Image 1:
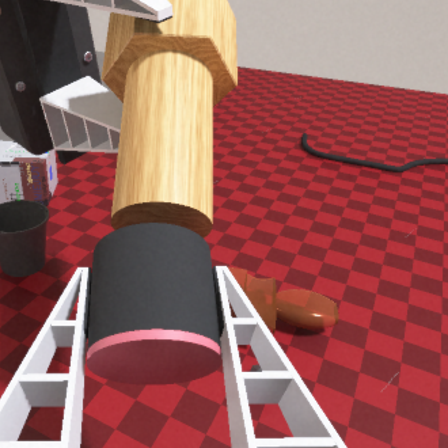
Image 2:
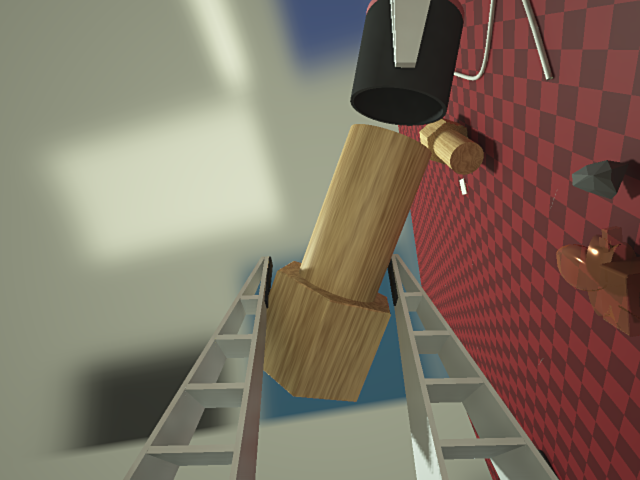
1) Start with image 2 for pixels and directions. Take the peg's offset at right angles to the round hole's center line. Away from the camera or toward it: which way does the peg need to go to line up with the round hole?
toward
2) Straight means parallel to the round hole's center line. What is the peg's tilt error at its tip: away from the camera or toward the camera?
The tip is off by 4° toward the camera.
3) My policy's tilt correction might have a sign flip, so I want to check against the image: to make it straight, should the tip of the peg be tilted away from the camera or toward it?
The tip should be tilted away from the camera.
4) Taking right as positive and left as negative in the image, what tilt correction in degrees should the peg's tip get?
-10°
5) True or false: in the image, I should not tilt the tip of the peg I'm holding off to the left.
False
